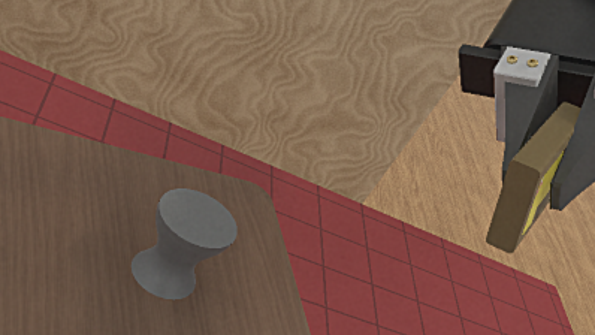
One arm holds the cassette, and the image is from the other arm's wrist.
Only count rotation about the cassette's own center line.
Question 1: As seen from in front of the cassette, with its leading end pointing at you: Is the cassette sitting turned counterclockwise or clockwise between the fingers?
clockwise
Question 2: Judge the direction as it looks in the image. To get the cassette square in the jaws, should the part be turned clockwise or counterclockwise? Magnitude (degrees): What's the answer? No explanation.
counterclockwise, 11°
